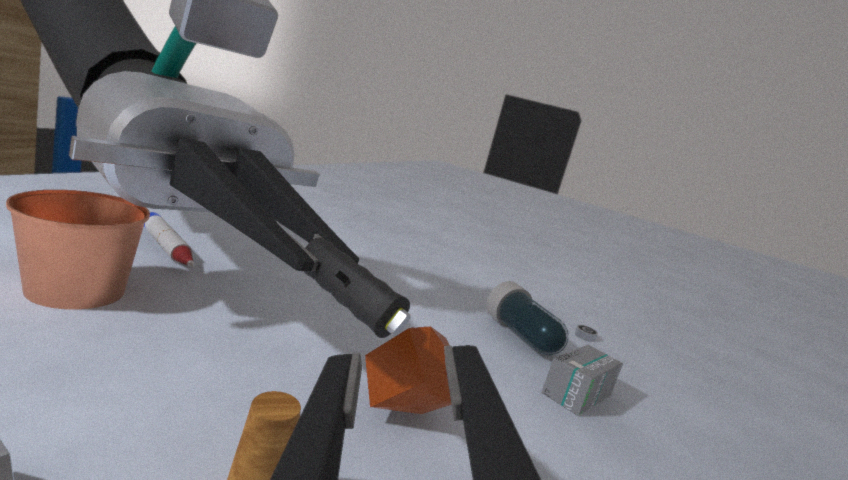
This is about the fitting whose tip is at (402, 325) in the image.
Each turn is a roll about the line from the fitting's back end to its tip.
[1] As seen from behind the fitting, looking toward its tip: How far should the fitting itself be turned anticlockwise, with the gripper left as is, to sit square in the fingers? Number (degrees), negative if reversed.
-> -32
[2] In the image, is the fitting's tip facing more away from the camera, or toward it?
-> Toward
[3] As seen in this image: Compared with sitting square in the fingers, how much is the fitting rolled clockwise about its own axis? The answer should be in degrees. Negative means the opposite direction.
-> 32
